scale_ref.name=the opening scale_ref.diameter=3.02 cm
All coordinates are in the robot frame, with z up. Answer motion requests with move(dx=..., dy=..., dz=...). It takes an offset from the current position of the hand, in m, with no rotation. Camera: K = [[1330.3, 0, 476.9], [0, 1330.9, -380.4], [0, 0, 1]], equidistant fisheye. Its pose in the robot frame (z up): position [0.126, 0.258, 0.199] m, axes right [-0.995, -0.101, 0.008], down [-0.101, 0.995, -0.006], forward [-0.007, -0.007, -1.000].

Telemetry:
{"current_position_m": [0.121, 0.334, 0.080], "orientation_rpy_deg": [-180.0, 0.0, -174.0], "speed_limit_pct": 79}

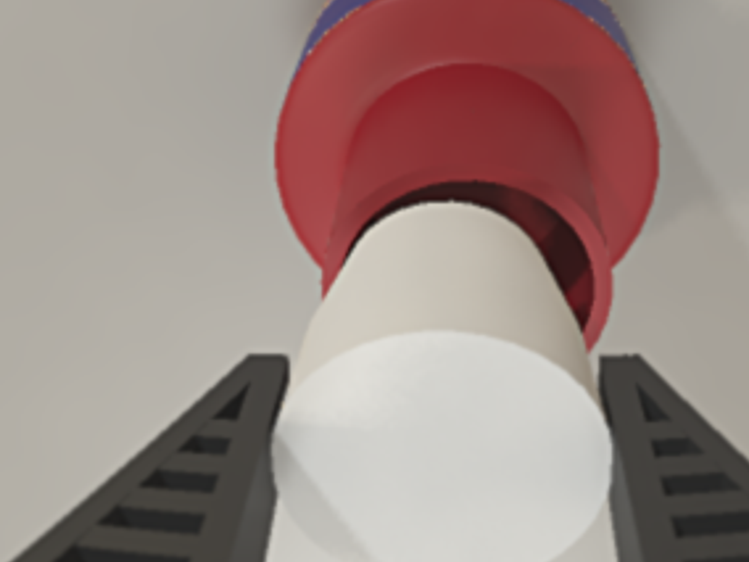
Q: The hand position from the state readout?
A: [0.121, 0.334, 0.080]
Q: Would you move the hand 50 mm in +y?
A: move(dx=0.000, dy=0.050, dz=0.000)
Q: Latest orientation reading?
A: [-180.0, 0.0, -174.0]
